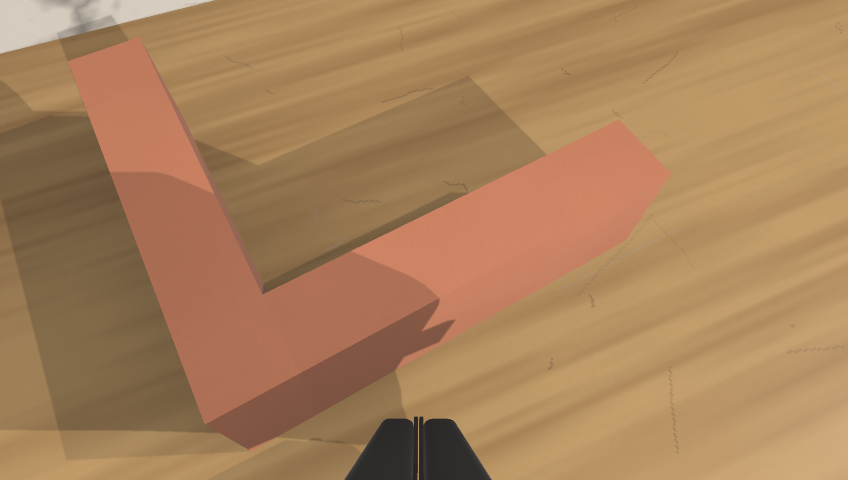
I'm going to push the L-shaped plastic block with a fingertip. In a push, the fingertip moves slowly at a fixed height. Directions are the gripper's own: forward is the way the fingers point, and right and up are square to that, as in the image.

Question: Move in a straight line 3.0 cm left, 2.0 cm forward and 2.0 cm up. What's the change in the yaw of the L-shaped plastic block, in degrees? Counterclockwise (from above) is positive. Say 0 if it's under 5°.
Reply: -20
